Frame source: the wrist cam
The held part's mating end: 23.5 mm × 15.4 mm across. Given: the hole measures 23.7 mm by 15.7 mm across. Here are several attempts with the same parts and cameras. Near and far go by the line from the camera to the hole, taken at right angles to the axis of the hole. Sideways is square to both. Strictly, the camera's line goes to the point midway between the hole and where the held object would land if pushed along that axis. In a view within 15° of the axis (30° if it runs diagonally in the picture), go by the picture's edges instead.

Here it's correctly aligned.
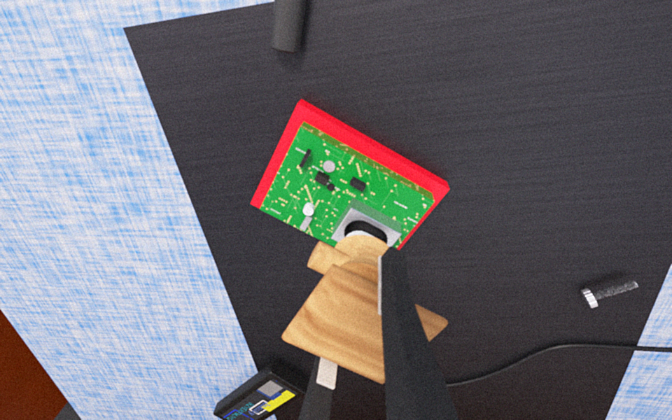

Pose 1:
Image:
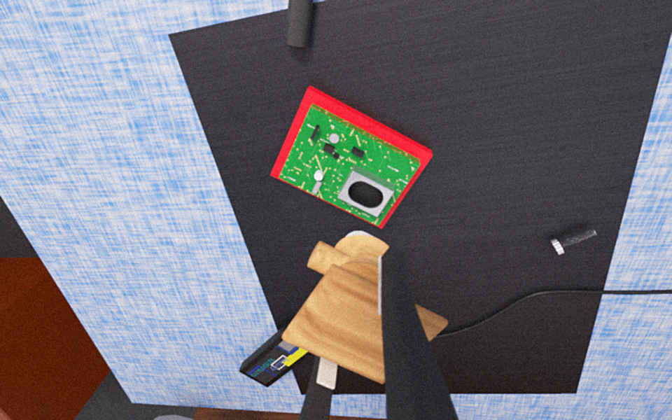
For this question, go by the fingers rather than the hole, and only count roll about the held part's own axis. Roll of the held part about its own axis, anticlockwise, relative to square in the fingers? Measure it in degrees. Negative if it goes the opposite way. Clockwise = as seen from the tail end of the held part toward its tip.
0

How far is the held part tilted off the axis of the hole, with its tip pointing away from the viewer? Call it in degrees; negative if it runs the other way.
0

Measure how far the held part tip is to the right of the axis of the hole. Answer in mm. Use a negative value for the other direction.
2
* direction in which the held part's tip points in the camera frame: [0.11, -0.50, 0.86]

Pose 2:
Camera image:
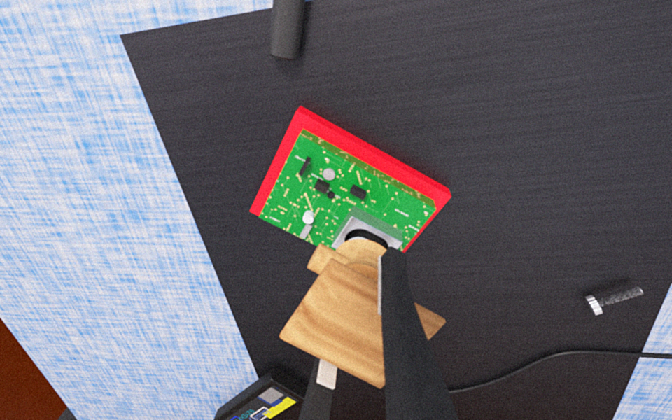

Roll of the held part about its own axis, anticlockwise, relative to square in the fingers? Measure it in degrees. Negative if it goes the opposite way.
0

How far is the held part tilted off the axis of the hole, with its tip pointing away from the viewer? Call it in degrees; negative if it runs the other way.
5

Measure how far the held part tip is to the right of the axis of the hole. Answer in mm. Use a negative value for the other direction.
0
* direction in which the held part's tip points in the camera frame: [0.13, -0.42, 0.90]

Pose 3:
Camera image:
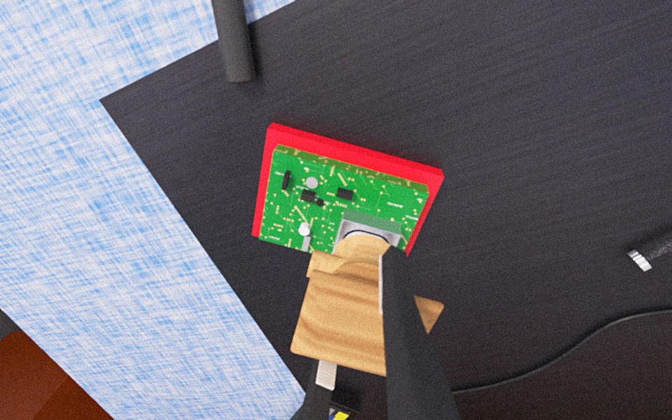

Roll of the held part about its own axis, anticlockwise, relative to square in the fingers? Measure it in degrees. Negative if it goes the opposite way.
14

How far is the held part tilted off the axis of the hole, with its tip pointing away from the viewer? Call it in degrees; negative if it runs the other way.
0

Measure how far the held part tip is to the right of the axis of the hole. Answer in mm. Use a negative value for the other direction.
0
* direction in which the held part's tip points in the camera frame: [0.11, -0.50, 0.86]

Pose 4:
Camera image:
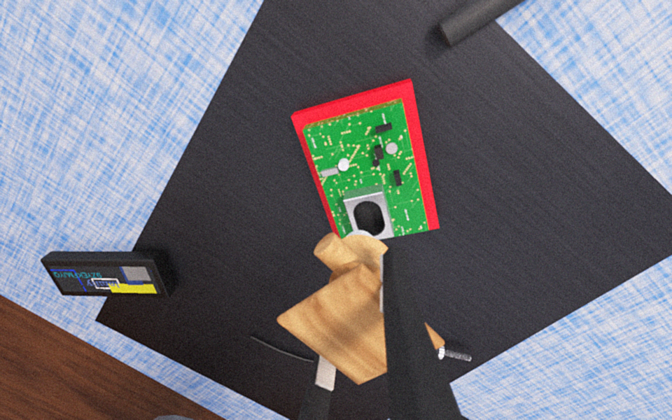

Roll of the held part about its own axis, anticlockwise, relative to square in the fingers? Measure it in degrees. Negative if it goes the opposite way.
-19

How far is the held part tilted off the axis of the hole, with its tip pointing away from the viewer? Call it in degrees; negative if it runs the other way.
0

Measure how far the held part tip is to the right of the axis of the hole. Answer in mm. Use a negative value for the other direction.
-2
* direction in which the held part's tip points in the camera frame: [0.11, -0.50, 0.86]

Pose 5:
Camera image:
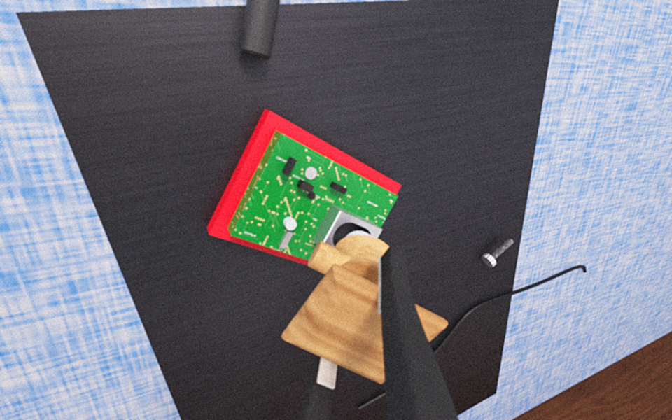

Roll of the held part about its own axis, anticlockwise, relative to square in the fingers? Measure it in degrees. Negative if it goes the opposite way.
-1

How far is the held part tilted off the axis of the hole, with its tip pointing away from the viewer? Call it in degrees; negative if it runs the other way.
16

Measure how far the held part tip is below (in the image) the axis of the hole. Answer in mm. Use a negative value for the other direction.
-2
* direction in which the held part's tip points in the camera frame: [0.11, -0.50, 0.86]

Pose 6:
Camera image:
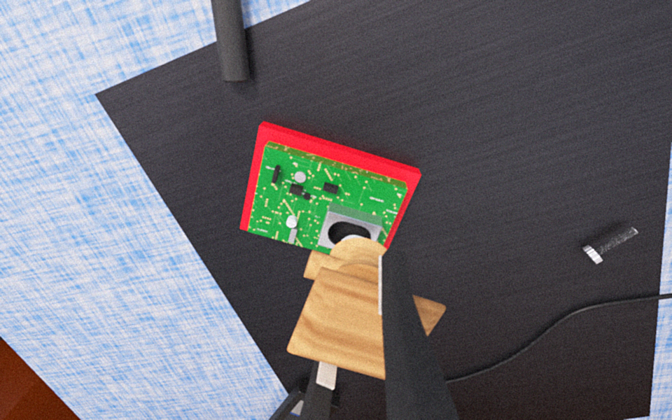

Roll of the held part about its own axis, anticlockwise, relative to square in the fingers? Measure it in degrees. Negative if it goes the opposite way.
9

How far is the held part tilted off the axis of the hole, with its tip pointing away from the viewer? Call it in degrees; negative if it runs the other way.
0

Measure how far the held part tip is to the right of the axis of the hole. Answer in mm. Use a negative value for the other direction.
6
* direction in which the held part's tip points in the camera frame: [0.05, -0.46, 0.88]

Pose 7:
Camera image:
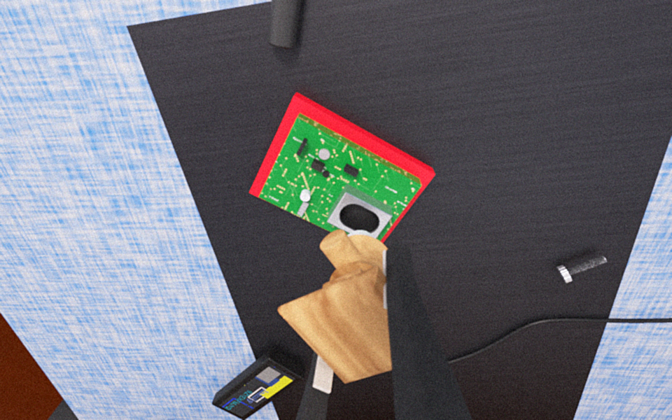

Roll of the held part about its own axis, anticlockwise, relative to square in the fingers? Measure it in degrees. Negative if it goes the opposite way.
-29

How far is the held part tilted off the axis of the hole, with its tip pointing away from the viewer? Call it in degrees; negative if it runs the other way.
0

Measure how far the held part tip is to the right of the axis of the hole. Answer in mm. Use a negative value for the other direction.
3
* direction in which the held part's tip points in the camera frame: [0.11, -0.50, 0.86]
